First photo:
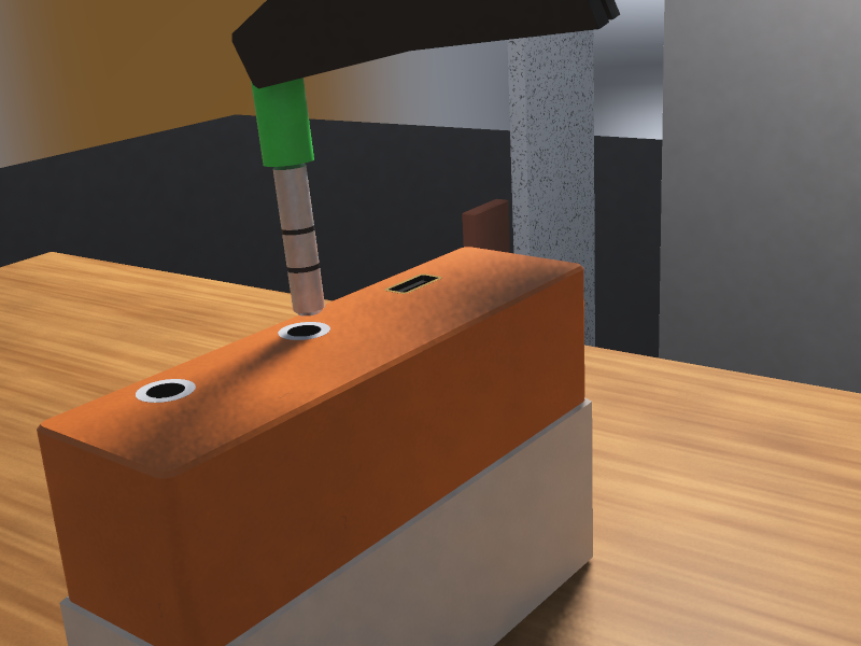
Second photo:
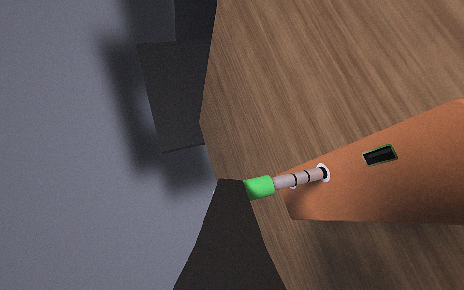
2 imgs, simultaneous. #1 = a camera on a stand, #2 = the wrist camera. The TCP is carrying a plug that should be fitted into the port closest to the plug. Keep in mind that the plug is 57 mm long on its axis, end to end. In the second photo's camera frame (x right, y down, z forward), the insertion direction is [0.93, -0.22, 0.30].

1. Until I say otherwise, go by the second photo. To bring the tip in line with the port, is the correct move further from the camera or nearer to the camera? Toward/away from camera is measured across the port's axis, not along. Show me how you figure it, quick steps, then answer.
The second photo: tip at [320, 172], port at [322, 172]
The first photo: tip at [309, 312], port at [304, 330]
Let g be the gap along the axis, d the offset away from the second photo's camera, and s the offset downward in the second photo
s ≈ -0.2 mm
In the second photo it looks 1.1 mm out along the axis: 0.79 g + 0.61 d = 1.1
In the first photo it looks 3.5 mm out along the axis: 0.94 g - 0.23 d - 0.24 s = 3.5
Solving: g = 3.1 mm, d = -2.2 mm
So: further
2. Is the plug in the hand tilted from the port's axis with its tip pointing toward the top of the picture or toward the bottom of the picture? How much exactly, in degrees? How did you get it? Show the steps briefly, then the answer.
Tip at [320, 172]
30 mm back along its center line: [269, 185]
If it were straight, that would be at [270, 189]
The difference has a component of 4.2 px toward the top of the picture
At about 2.15 px/mm, that's 4.2 / 2.15 = 2.0 mm
Its tail end leans asin(2.0 / 30) = 4° that way, so its tip points toward the bottom of the picture
So: down, 4 deg
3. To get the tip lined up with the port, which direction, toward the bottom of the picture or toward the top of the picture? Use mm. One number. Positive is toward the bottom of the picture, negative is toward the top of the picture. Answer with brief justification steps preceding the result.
Tip at [320, 172], port at [322, 172]
Gap along the axis ≈ 3.1 mm
Pushed straight in, it lands at [325, 171]
Its miss has a component of 0.4 px toward the top of the picture
Scale that way ≈ 1.95 px/mm
Offset = 0.4 / 1.95 = 0.2 mm
So: 0.2
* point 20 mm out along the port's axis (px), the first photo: [294, 232]
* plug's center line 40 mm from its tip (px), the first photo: [281, 109]
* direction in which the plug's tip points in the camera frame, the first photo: [0.10, 0.95, 0.29]
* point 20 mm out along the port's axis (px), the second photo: [291, 182]
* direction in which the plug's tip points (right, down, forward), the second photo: [0.94, -0.16, 0.29]
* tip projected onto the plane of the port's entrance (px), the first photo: [311, 327]
